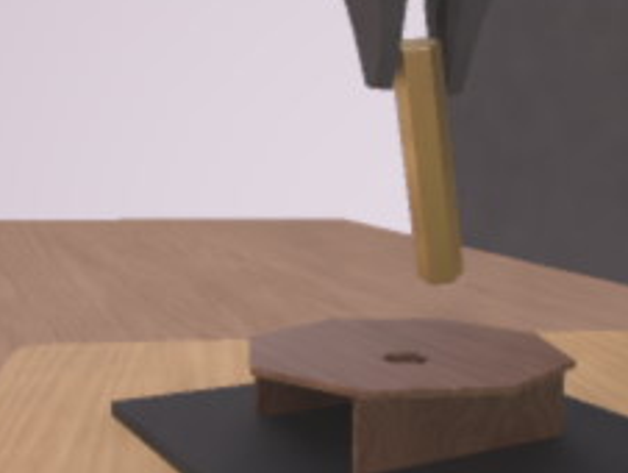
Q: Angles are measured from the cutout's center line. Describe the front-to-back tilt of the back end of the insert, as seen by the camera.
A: Leaning toward the camera
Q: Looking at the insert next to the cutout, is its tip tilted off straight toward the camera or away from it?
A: Its tip is tilted off away from the camera.
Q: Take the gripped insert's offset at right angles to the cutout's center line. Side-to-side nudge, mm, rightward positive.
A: -11.3 mm
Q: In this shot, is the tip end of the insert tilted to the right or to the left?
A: It's tilted to the right.
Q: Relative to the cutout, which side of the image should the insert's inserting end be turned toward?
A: Left
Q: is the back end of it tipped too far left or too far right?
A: left
